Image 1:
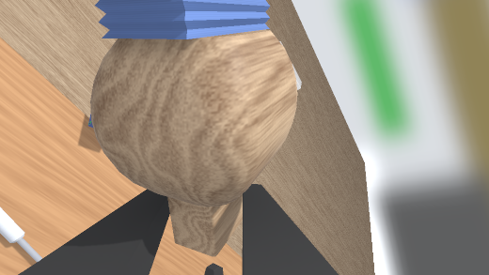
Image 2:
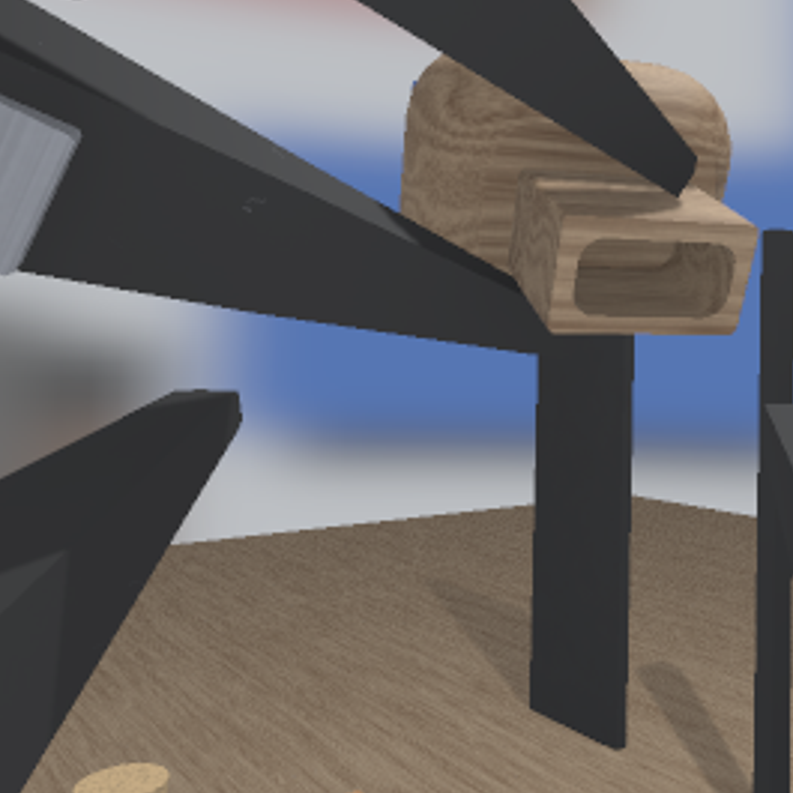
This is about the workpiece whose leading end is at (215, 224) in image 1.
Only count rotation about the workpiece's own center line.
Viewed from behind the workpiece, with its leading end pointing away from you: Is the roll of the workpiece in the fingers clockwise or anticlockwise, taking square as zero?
clockwise

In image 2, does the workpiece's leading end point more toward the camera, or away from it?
toward
